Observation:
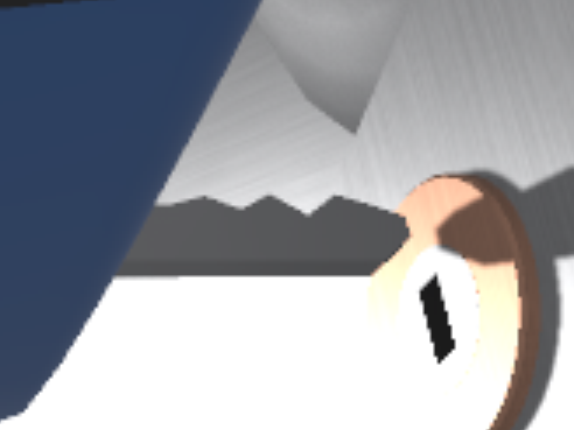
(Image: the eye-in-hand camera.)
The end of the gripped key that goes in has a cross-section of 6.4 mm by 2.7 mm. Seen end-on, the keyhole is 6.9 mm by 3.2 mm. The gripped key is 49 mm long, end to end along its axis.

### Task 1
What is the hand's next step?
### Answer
Tilt the gripped key's rear end 3 degrees toward the top of the picture, pivoting on its tip. Shift the gripped key 6.9 mm toward the bottom of the picture and 3.2 mm toward the viewer. Then push it straight in.

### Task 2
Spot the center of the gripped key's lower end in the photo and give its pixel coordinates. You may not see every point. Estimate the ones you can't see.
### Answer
x=401, y=234

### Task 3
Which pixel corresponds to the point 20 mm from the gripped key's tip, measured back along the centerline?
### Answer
x=180, y=234

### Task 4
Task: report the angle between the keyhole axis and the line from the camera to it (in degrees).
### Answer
58 degrees

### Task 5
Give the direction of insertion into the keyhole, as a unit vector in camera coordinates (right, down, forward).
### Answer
[0.94, 0.06, 0.32]

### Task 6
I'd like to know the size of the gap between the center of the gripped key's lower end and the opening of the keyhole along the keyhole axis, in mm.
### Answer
1.9 mm

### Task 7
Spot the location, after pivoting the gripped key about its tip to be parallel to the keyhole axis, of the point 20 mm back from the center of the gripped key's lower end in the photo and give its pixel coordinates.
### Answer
x=184, y=220

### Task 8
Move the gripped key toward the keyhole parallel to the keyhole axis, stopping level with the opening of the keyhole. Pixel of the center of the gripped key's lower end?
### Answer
x=421, y=235
